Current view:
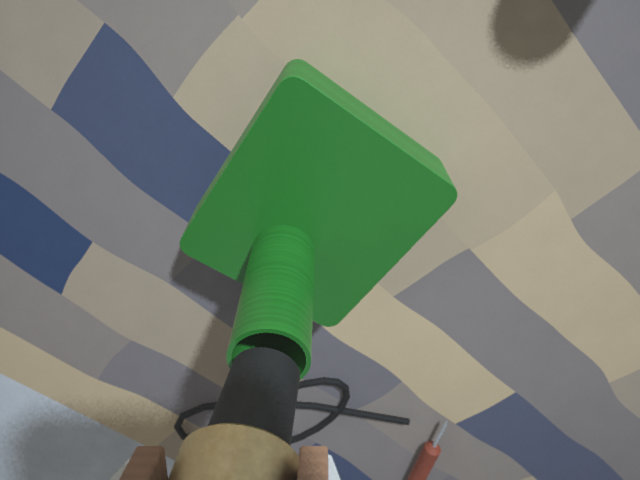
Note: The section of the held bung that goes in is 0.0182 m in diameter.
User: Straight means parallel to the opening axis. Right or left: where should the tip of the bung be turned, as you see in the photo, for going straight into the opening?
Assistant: left
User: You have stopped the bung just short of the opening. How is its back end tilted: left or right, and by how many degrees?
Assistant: Left, 6°
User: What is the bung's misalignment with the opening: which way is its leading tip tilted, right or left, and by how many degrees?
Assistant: Right, 6 degrees
